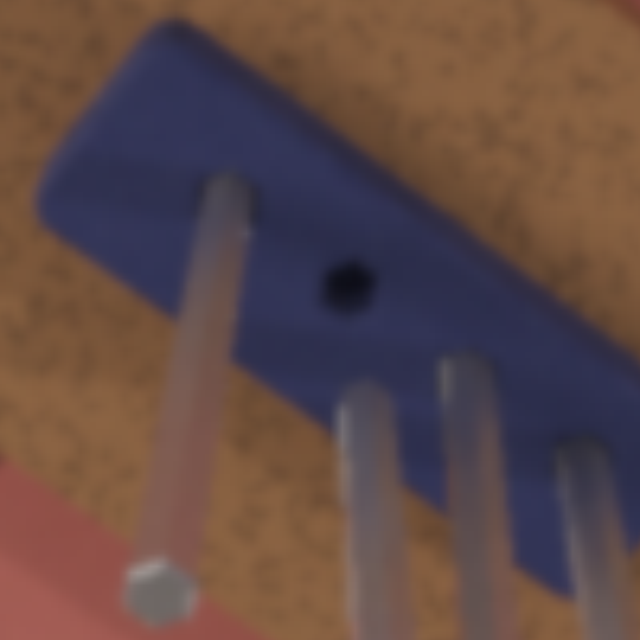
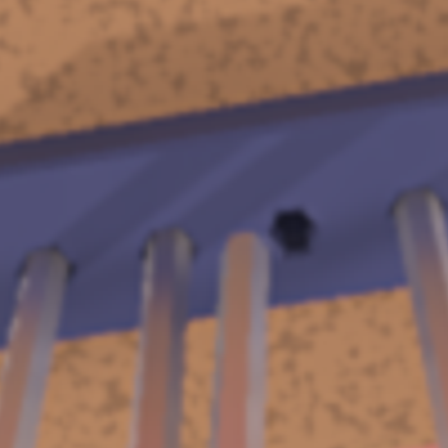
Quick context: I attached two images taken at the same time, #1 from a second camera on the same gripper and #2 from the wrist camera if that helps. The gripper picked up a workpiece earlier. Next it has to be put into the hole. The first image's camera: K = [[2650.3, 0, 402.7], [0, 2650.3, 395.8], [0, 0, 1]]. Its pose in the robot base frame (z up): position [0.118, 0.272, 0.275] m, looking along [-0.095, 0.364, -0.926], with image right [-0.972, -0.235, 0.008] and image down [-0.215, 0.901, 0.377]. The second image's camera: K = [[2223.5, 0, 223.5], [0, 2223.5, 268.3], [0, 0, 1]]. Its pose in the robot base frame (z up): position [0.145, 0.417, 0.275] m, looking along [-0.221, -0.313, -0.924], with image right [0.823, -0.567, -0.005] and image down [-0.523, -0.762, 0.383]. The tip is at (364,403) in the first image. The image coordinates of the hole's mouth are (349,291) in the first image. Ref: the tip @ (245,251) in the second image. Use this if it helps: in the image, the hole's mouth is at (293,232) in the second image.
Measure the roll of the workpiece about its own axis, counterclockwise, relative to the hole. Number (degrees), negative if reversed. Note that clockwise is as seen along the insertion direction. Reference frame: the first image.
0
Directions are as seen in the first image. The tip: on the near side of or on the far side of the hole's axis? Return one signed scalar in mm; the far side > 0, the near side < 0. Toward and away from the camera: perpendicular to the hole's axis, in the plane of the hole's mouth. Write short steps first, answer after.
The first image: tip at (364,403), hole at (349,291)
The second image: tip at (245,251), hole at (293,232)
Let g be the gap along the axis, d the offset away from the first image's camera, and s the offset to the right in the first image
s ≈ 1.5 mm
In the first image it looks 8.9 mm out along the axis: 0.34 g + 0.94 d - 0.01 s = 8.9
In the second image it looks 1.5 mm out along the axis: 0.37 g - 0.69 d + 0.63 s = 1.5
Solving: g = 11.5 mm, d = 5.3 mm
Answer: 5.3
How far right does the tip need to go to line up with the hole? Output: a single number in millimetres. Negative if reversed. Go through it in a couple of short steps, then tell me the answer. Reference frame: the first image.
Tip at (364,403), hole at (349,291)
Gap along the axis ≈ 11.5 mm
Pushed straight in, it lands at (365,351)
Its miss has a component of 17.6 px right
Scale that way ≈ 11.92 px/mm
Offset = 17.6 / 11.92 = 1.5 mm
Answer: -1.5
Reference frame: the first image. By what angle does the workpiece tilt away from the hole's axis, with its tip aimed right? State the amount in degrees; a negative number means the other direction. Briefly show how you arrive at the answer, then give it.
Tip at (364,403)
30 mm back along its center line: (377,564)
If it were straight, that would be at (362,566)
The difference has a component of 15.4 px right
At about 14.33 px/mm, that's 15.4 / 14.33 = 1.1 mm
Its back end leans asin(1.1 / 30) = 2° that way, so its tip points left
Answer: -2
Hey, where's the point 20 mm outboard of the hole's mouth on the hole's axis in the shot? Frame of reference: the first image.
(346,380)
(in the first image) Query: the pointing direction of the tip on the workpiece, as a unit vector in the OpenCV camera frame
[-0.04, -0.37, 0.93]
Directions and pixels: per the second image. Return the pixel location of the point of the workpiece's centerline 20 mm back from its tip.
(241,343)
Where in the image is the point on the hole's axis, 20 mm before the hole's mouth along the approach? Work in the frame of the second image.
(298,312)
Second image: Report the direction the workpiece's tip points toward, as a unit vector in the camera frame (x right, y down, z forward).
[0.03, -0.41, 0.91]
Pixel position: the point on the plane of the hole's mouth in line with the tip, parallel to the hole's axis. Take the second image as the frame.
(244,208)
